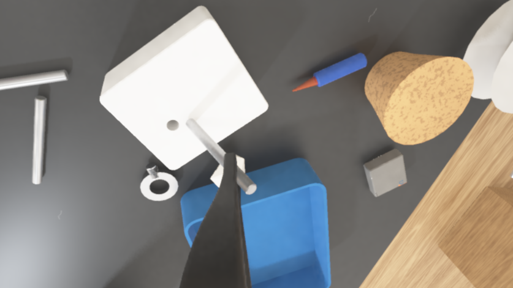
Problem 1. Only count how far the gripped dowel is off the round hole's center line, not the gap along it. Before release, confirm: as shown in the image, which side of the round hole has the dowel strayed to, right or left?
Right
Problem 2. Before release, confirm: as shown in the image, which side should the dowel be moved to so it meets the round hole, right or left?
Left
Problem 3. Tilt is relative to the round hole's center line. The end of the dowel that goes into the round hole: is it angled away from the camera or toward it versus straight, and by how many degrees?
Toward the camera, 6°
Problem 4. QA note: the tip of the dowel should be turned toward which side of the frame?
Right
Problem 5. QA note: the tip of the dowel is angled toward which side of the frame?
Left
